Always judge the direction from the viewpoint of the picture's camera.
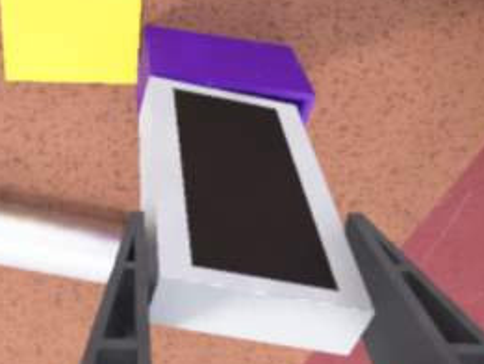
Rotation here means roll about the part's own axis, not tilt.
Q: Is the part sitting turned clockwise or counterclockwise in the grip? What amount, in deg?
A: Clockwise, 12 degrees

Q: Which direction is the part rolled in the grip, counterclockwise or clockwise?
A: Clockwise
